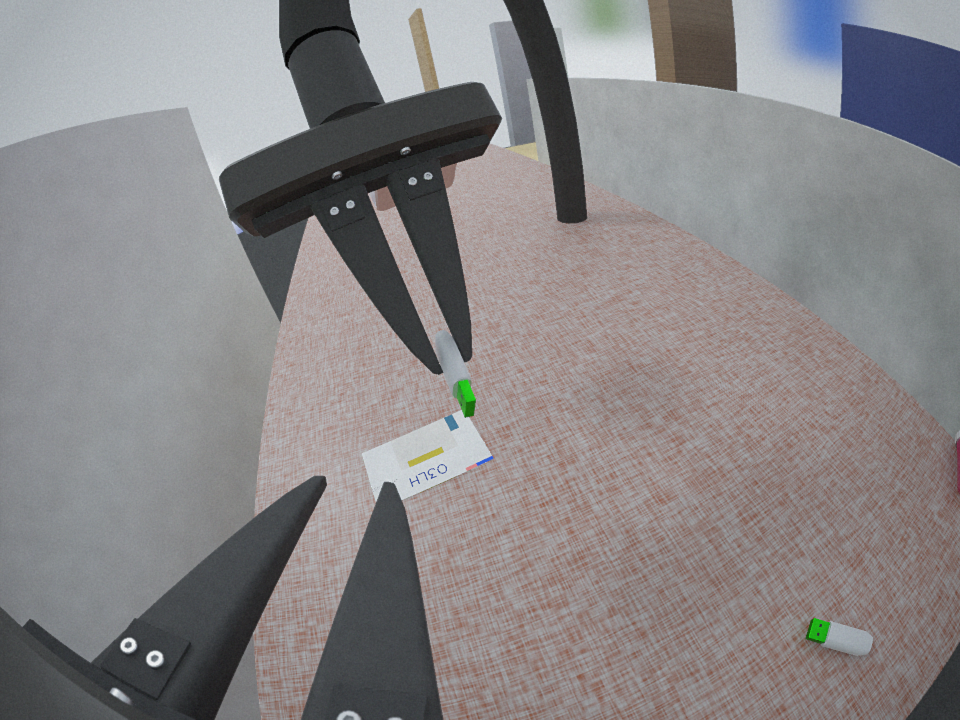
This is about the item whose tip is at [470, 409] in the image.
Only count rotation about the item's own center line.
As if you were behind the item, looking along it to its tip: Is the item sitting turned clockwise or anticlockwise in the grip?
Anticlockwise

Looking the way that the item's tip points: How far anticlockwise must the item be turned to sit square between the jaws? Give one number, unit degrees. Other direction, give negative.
-13

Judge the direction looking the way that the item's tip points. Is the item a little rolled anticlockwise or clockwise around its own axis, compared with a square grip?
Anticlockwise

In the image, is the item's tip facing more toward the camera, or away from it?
Toward
